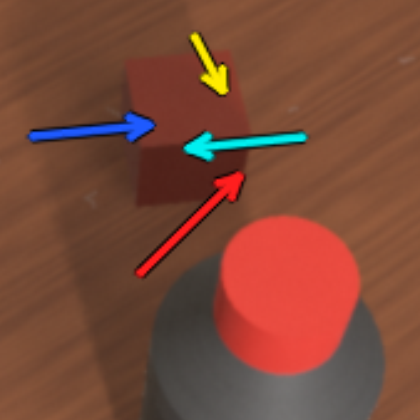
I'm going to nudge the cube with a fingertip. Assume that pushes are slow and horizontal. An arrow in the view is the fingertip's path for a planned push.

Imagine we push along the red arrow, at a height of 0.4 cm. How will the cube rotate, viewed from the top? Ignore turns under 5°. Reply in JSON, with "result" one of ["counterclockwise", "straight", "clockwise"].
{"result": "counterclockwise"}
